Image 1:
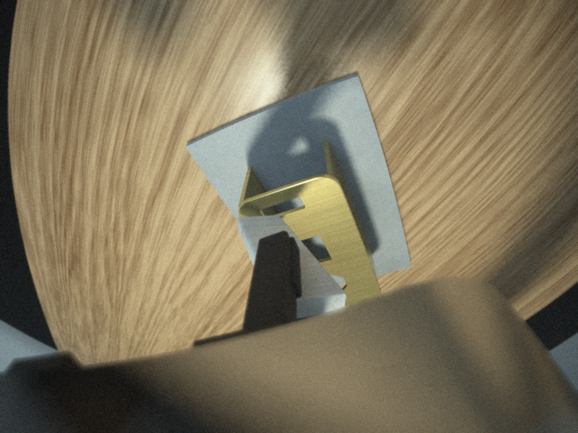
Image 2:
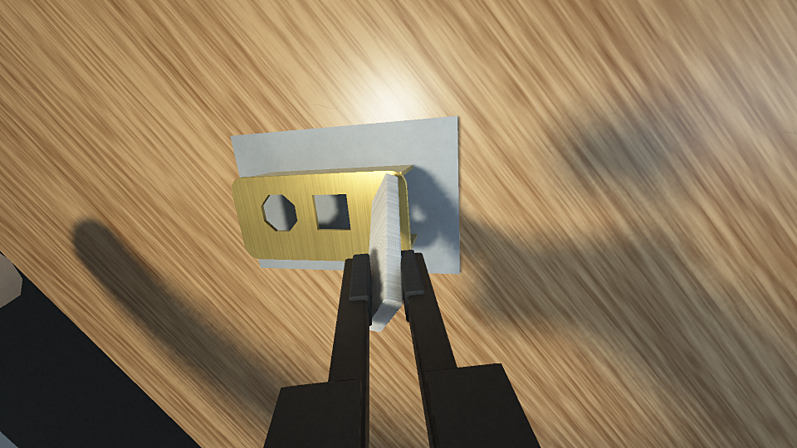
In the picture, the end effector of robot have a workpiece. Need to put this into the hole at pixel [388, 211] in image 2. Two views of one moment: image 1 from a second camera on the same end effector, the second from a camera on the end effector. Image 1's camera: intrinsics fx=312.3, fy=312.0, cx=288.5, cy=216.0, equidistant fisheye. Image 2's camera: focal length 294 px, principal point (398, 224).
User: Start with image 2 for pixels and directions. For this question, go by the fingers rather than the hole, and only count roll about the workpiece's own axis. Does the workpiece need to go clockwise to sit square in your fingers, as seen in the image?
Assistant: No
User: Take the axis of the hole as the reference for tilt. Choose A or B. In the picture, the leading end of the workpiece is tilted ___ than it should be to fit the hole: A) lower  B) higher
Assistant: B
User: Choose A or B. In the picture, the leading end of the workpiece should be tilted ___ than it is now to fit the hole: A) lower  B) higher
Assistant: A
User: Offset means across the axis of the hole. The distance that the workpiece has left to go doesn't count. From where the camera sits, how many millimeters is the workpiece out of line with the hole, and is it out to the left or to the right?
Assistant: 1.5 mm, to the left
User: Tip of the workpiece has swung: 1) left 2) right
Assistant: 1
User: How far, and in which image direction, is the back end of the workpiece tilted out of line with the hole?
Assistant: 13° to the right
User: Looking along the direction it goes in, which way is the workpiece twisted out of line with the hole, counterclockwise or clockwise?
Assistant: It's twisted 30° clockwise out of line.
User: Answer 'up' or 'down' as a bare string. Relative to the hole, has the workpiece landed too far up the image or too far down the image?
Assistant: up
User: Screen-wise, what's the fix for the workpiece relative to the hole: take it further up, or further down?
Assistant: Take it further down on the screen.
